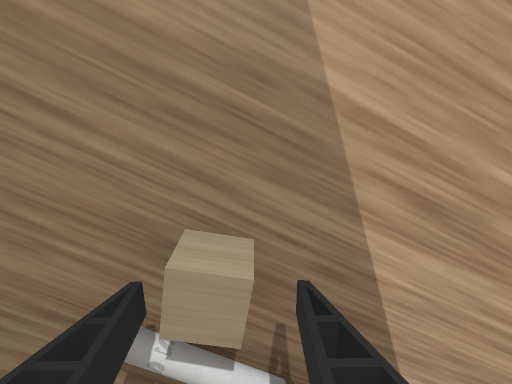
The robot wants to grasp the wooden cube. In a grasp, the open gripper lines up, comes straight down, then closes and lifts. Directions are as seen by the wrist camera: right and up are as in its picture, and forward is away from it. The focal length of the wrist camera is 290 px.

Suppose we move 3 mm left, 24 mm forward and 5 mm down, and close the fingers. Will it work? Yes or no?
Yes

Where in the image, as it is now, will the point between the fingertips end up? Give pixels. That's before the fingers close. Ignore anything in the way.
[221, 288]

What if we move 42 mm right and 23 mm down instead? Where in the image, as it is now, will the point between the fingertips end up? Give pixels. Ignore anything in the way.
[332, 358]

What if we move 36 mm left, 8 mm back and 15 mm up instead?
[115, 263]
